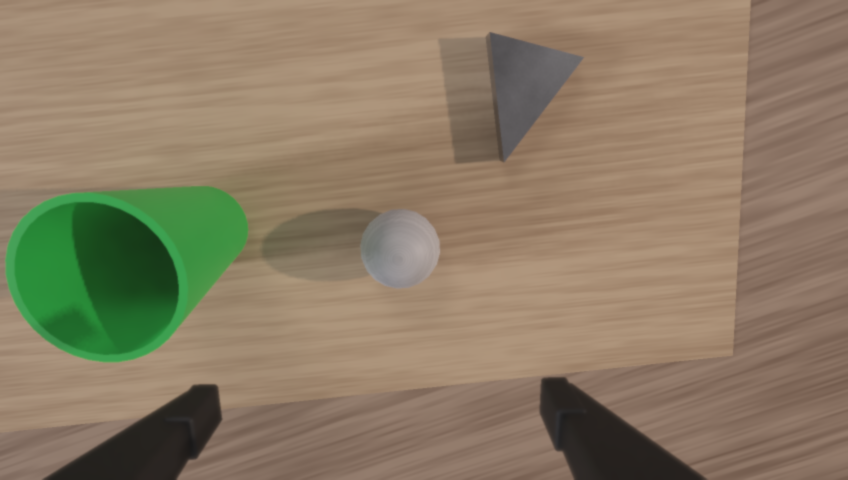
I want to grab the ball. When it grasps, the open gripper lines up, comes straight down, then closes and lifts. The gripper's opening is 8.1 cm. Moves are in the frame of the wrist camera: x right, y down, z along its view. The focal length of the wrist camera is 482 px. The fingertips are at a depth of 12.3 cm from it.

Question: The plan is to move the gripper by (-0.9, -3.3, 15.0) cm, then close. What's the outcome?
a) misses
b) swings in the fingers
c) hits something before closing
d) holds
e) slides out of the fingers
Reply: d
